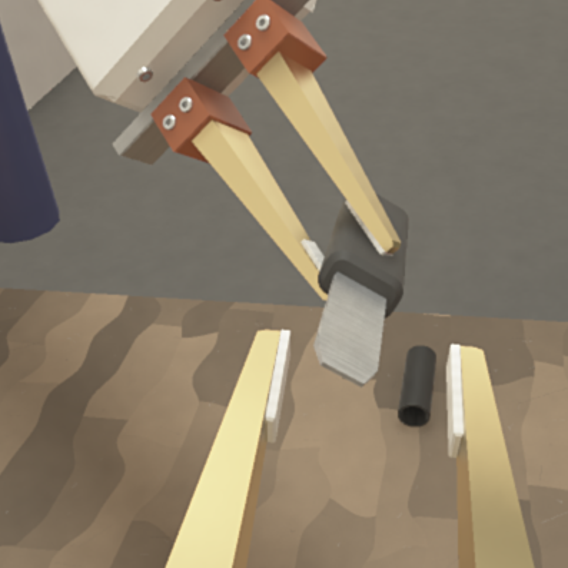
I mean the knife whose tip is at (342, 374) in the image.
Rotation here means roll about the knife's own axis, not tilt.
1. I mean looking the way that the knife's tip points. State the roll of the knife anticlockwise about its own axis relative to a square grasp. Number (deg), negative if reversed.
-17
